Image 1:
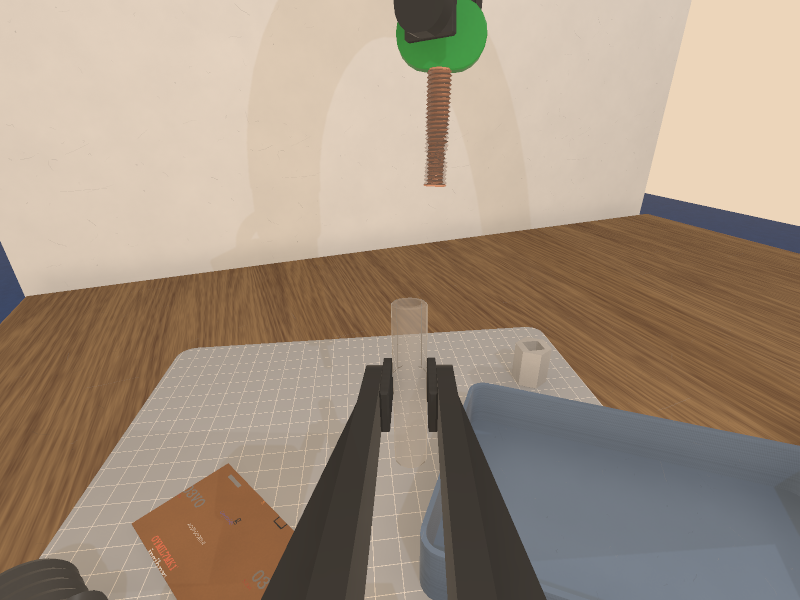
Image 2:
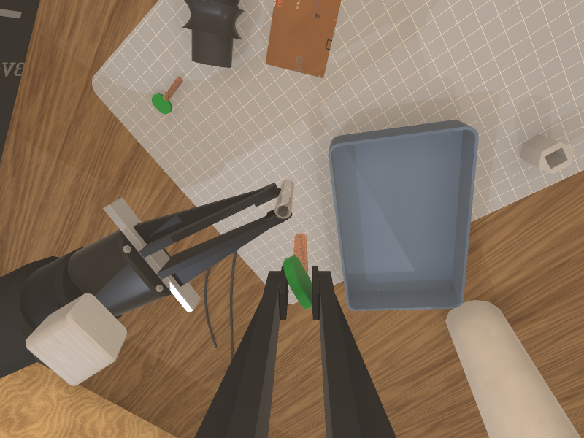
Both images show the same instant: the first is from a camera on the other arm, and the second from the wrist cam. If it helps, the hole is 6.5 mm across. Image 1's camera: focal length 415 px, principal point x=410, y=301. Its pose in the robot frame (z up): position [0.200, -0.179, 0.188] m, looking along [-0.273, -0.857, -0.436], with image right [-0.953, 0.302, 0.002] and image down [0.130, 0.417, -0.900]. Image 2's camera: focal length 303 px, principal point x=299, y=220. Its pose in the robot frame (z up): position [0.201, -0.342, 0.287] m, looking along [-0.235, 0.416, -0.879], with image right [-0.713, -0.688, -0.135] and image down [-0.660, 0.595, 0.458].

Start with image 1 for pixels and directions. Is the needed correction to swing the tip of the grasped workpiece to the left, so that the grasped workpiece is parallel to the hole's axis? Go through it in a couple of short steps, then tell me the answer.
Tip at x=434, y=186
30 mm back along its center line: x=440, y=50
If it were straight, that would be at x=435, y=51
The difference has a component of 4.9 px to the right
At about 4.35 px/mm, that's 4.9 / 4.35 = 1.1 mm
Its tail end leans asin(1.1 / 30) = 2° that way, so its tip points to the left
So: No
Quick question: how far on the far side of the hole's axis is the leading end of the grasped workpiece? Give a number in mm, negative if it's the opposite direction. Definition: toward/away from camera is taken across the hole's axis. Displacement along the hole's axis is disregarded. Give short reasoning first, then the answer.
Image 1: tip at x=434, y=186, hole at x=409, y=302
Image 2: tip at x=300, y=238, hole at x=283, y=211
Let g be the gap along the axis, d the offset away from image 1's camera, and s the offset to the right in image 1
s ≈ 6.6 mm
In image 1 it looks 29.3 mm out along the axis: 0.95 g + 0.31 d - 0.01 s = 29.3
In image 2 it looks 10.3 mm across the axis (right is positive): 0.79 d + 0.61 s = 10.3
Solving: g = 28.3 mm, d = 7.9 mm
So: 7.9
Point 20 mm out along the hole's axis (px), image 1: x=408, y=223
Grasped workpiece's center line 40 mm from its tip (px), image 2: x=300, y=294
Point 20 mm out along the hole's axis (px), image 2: x=280, y=226
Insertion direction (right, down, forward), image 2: [0.02, -0.39, 0.92]
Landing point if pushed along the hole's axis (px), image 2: x=301, y=215
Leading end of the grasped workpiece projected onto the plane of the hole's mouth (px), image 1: x=434, y=293
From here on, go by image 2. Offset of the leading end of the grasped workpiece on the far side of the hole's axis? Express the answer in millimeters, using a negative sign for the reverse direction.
1.2
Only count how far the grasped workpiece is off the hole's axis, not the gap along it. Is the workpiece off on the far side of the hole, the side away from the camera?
Yes
